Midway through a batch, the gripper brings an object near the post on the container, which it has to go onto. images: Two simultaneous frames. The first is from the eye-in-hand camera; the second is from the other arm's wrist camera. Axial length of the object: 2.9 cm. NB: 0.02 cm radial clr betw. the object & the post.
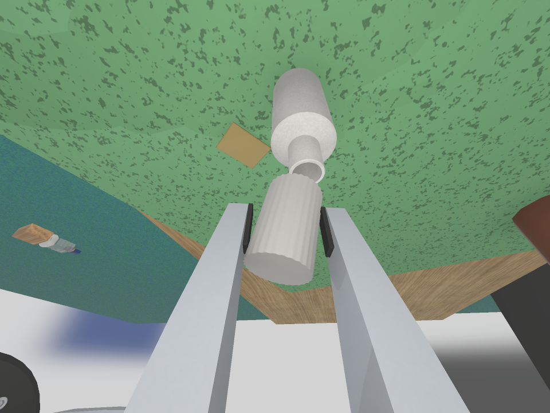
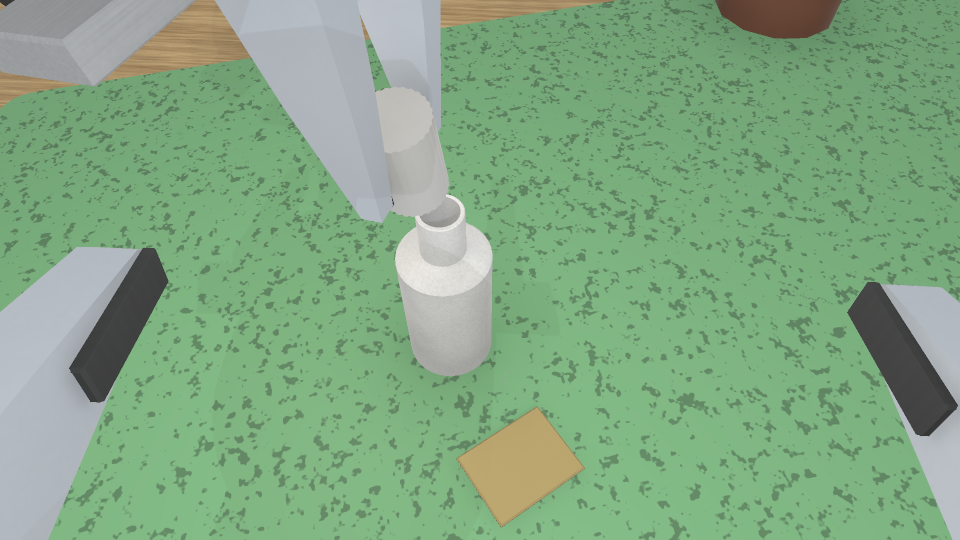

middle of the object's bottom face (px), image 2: x=414, y=186
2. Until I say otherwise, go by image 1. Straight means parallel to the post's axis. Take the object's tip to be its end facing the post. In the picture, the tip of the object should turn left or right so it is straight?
left
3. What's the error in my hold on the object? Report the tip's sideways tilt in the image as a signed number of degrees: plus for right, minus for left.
12°
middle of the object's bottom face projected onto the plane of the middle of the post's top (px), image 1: x=293, y=166
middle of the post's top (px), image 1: x=306, y=174
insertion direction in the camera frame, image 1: [0.02, -0.77, 0.63]
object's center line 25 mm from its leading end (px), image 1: x=280, y=257
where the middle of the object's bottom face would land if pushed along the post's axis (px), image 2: x=419, y=222
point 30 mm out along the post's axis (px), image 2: x=432, y=134
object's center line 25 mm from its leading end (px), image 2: x=395, y=129
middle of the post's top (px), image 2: x=439, y=211
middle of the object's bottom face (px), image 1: x=295, y=194
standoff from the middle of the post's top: 15 mm
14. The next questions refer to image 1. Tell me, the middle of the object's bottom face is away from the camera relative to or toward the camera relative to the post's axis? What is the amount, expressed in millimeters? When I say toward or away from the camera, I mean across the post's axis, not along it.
toward, 5 mm
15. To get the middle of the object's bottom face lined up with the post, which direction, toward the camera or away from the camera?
away
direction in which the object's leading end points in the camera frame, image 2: [0.08, 0.42, 0.90]
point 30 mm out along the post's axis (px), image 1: x=314, y=236
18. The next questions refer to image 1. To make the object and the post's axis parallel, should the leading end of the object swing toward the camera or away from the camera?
toward
